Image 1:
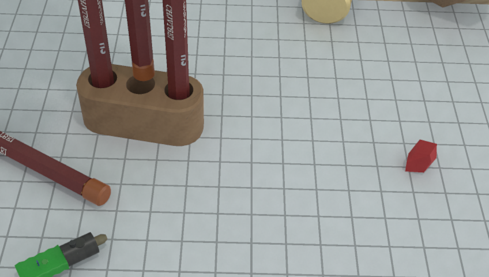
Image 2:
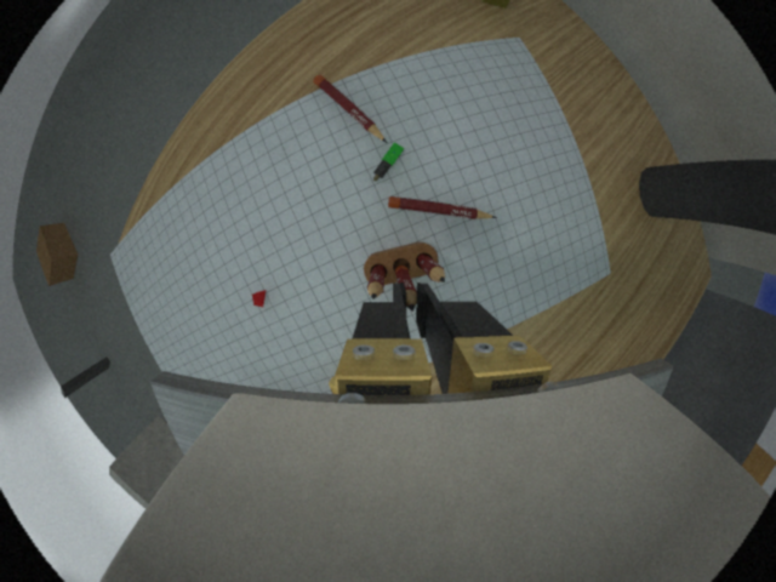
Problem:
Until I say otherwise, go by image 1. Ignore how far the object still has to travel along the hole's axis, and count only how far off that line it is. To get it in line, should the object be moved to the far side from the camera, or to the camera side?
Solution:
To the camera side, 3 mm.
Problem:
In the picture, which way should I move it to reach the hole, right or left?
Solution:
left
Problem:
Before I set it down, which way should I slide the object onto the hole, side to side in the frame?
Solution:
Left
